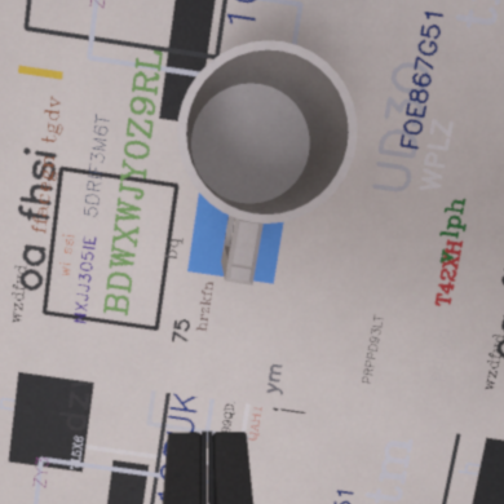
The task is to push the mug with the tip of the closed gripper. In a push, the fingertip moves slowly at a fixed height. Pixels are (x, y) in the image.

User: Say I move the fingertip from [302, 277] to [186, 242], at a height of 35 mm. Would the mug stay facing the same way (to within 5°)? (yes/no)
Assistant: no
